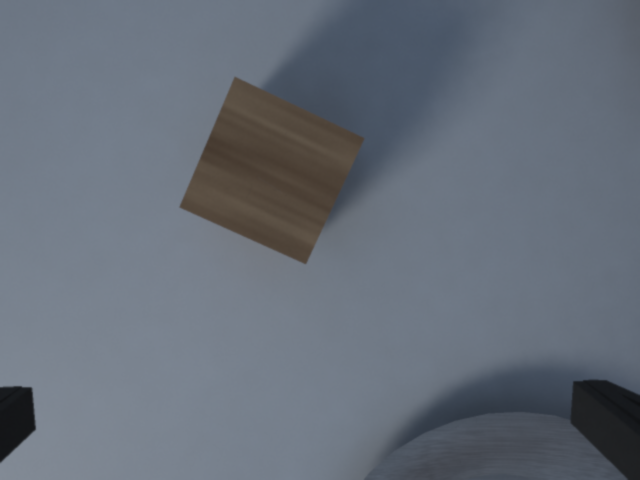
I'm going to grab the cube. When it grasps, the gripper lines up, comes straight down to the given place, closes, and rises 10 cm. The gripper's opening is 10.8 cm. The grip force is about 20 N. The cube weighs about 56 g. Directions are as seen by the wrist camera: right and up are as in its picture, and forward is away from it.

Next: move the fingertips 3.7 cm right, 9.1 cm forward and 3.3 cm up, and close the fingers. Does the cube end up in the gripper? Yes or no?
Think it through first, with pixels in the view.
Open fingertips: [266, 241] and [549, 239]
Their height above the table: 2.1 cm
Way in: a finger hits the cube at [258, 239].
Answer: No

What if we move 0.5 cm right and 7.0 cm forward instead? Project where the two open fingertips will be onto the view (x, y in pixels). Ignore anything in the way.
[167, 339] and [484, 336]

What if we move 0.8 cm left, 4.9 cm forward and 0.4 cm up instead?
[102, 339] and [464, 336]

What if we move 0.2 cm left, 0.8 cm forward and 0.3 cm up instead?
[48, 379] and [542, 373]
